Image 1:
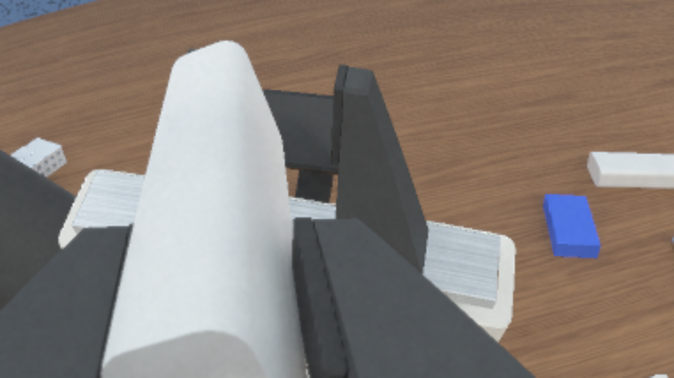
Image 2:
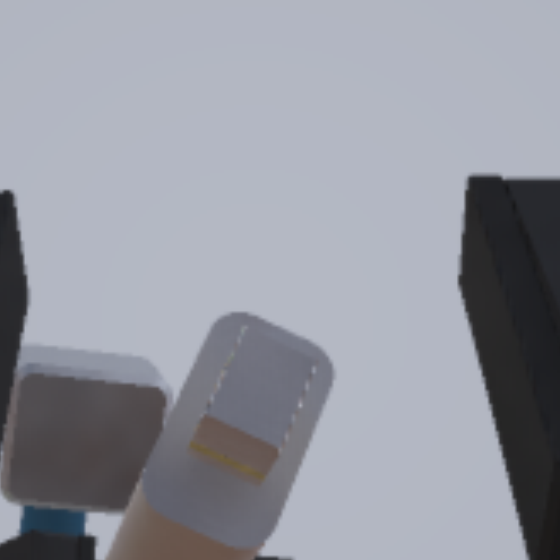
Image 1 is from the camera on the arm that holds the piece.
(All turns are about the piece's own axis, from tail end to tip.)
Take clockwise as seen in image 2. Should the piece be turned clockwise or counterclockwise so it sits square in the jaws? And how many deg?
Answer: 21° counterclockwise
